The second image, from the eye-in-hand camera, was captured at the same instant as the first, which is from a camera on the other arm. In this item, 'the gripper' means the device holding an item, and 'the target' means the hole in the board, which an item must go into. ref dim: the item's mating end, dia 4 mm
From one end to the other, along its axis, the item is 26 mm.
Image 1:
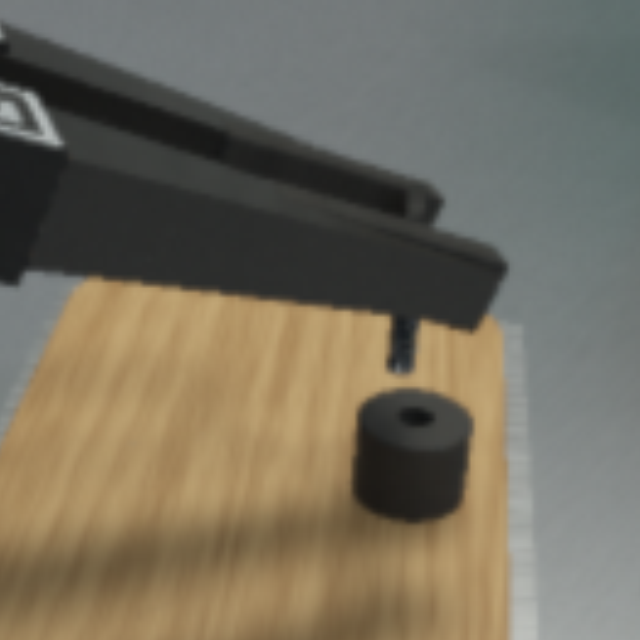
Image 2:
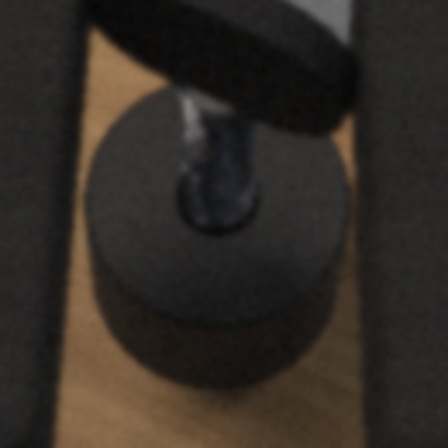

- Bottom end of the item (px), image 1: (400, 369)
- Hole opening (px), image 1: (415, 416)
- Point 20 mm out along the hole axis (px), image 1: (429, 290)
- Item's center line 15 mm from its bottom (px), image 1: (410, 271)
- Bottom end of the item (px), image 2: (217, 196)
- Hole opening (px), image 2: (217, 196)
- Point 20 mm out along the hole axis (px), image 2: (221, 58)
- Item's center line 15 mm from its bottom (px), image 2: (219, 88)
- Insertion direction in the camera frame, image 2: [-0.01, 0.53, 0.85]
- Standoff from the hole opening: 8.1 mm
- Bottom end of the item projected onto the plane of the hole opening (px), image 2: (216, 245)
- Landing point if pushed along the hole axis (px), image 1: (395, 419)
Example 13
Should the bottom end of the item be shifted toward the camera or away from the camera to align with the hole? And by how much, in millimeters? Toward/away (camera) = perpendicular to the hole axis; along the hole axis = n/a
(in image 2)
3.1 mm away
